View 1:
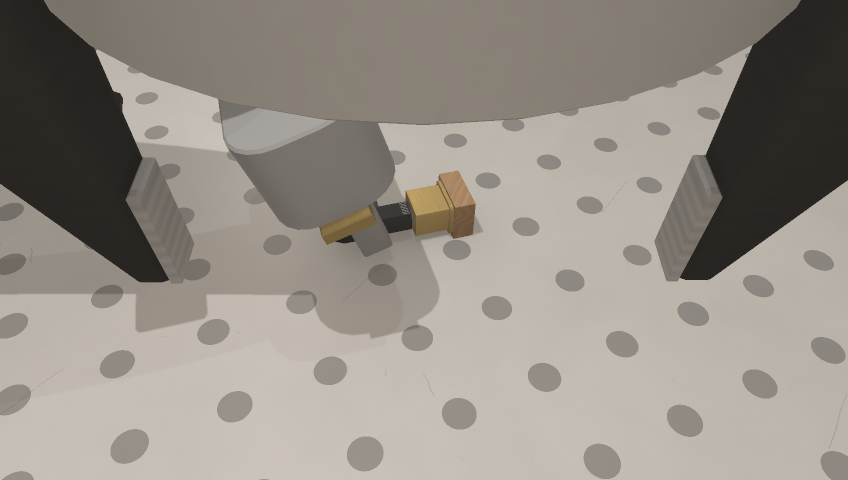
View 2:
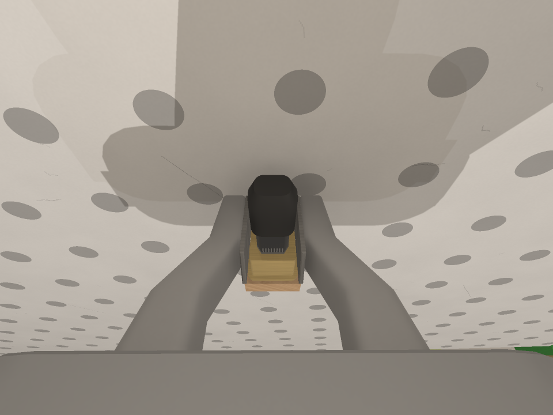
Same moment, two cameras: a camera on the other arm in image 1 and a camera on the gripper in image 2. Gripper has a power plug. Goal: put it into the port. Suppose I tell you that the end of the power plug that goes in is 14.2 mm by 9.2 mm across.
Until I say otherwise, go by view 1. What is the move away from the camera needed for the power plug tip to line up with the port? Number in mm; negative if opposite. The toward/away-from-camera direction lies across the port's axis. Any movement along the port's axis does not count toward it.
0.0
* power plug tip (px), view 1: (408,213)
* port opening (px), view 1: (410,213)
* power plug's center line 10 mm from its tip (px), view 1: (390,217)
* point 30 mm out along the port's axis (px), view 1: (355,224)
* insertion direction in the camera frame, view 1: [0.96, -0.20, 0.21]
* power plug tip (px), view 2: (272,243)
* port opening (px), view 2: (272,244)
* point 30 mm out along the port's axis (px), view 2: (272,207)
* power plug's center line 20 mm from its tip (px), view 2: (272,219)
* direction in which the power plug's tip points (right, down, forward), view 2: [0.00, 0.56, 0.83]
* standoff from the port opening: 1.2 mm
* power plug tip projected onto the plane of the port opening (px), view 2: (272,244)
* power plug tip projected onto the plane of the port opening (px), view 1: (410,213)

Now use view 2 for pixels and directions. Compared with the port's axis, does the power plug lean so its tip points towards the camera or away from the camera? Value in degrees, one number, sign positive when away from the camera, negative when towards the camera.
0.0

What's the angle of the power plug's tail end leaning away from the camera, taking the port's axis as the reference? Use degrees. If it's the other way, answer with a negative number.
0.0
